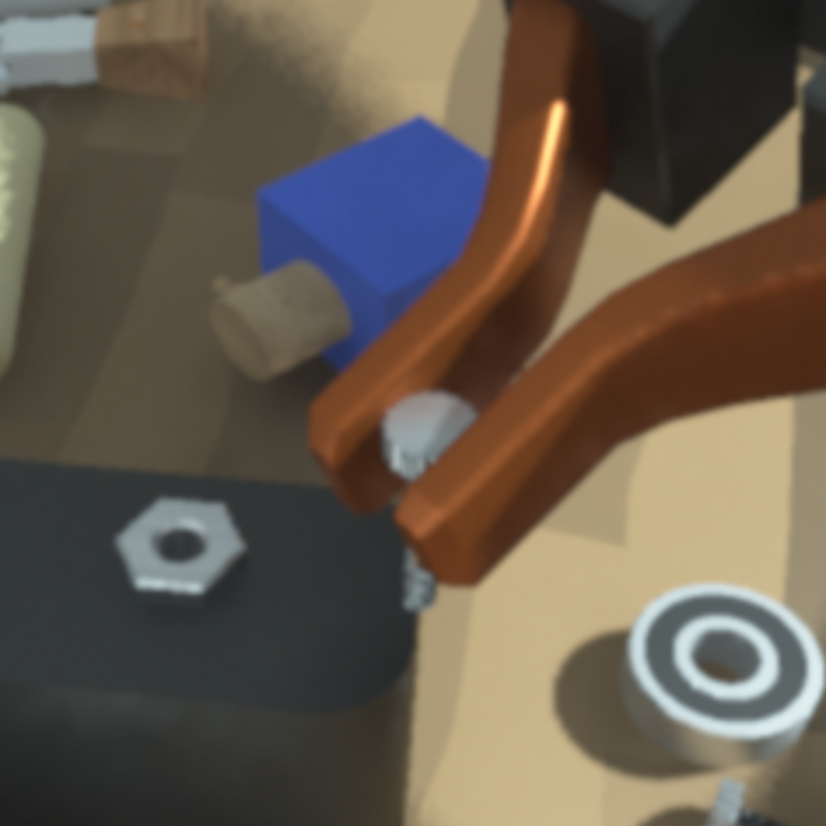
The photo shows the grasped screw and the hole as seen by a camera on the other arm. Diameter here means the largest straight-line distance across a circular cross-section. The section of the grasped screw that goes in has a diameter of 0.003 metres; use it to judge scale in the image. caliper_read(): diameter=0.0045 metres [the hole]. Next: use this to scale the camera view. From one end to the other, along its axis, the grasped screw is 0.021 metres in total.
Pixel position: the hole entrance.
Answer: (180, 541)

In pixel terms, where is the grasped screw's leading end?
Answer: (420, 598)

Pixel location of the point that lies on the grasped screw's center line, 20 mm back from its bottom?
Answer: (431, 433)

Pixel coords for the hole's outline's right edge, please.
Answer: (204, 540)

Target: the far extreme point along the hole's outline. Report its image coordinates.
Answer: (180, 523)

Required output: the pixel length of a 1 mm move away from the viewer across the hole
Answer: 8.1

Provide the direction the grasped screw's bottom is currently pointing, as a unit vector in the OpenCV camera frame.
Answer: [0.04, 0.61, 0.79]

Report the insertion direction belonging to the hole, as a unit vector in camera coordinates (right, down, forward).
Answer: [0.04, 0.61, 0.79]

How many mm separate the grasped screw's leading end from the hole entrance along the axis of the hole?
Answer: 2.2 mm

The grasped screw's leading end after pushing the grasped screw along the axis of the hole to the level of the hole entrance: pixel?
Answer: (419, 614)

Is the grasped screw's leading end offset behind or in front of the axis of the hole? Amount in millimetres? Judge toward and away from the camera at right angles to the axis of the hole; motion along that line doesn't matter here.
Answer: in front, 9.9 mm

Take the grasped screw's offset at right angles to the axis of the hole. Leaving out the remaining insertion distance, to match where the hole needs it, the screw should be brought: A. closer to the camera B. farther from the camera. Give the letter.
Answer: B

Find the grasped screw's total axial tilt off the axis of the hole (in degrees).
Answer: 0°
